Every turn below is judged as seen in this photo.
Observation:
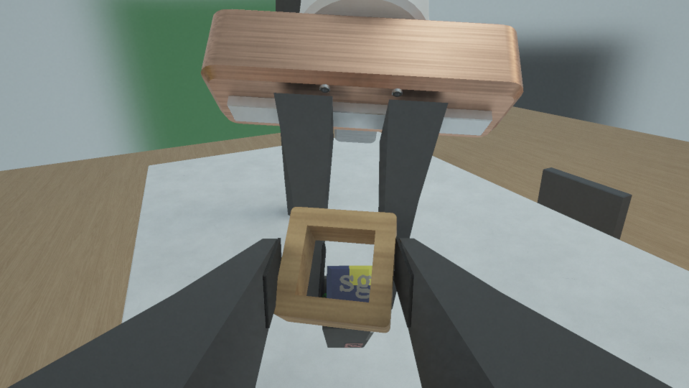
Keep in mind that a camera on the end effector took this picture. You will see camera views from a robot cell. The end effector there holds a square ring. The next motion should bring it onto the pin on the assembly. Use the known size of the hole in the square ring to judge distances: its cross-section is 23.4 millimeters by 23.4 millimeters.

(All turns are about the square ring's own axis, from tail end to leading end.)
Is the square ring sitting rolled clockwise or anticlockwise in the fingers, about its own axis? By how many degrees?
Clockwise, 8°

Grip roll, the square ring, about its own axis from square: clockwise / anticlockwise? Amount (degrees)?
Clockwise, 8°
